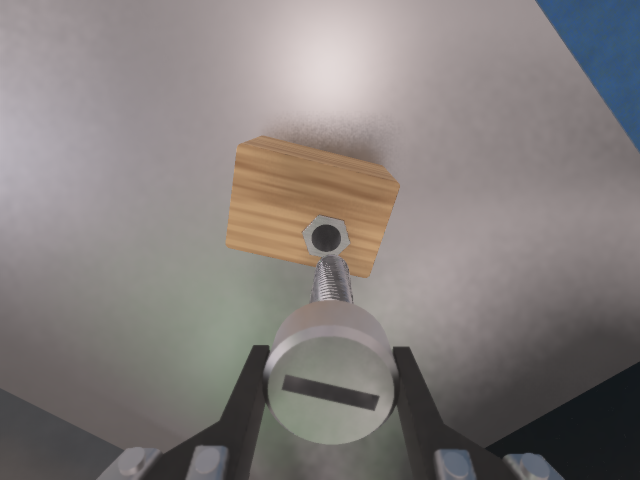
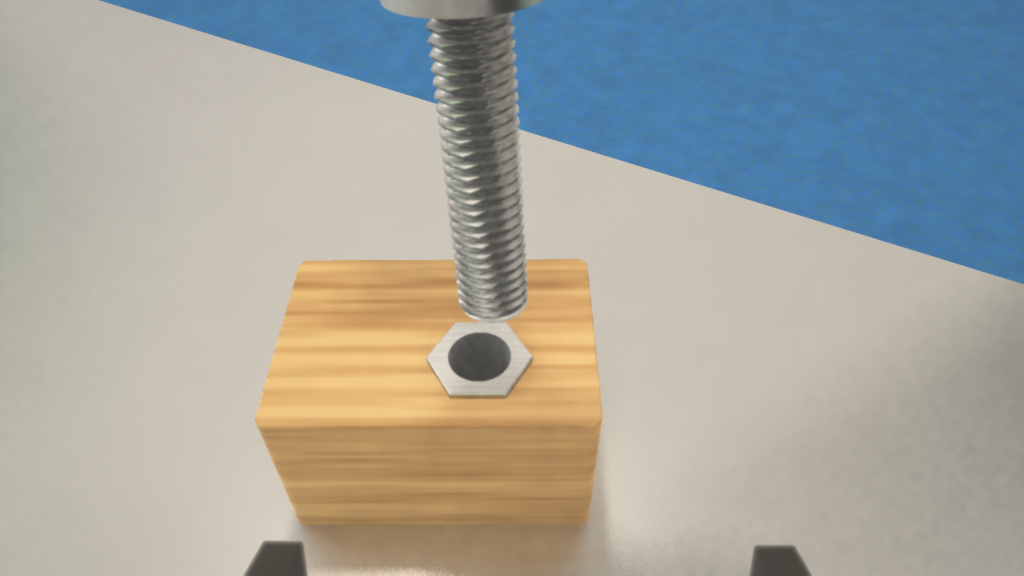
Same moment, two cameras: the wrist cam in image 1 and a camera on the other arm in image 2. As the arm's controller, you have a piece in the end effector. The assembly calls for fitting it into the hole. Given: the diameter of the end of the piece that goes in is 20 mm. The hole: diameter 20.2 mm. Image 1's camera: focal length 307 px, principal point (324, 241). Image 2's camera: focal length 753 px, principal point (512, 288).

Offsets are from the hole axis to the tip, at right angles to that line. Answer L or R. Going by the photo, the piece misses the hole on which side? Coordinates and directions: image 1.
R
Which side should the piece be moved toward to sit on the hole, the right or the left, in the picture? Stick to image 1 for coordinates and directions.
left
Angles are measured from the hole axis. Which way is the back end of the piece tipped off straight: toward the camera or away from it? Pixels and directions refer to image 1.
The back end is tipped toward the camera.
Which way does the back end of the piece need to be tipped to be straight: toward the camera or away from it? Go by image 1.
The back end needs to be tipped away from the camera.
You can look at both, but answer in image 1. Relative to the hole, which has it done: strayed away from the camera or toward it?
away
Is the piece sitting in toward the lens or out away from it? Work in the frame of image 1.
out
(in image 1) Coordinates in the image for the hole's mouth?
(326, 238)
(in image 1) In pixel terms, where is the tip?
(332, 269)
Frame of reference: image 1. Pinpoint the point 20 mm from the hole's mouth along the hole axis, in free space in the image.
(325, 250)
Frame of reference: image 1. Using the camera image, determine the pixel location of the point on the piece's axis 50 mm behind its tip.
(331, 306)
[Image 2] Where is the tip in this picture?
(494, 302)
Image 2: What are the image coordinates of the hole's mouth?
(479, 356)
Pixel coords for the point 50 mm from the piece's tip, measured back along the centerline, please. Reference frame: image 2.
(480, 140)
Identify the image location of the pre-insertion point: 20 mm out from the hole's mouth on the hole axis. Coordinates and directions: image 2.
(477, 313)
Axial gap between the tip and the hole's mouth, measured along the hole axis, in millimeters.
31.2 mm
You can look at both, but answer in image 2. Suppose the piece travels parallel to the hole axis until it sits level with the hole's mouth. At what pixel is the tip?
(496, 371)
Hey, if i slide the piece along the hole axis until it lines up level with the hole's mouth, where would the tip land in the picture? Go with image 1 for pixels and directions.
(331, 248)
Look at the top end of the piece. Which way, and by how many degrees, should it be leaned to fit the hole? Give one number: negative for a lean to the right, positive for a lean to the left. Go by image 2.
-2°
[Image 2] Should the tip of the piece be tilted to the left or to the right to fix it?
The tip should be tilted to the left.
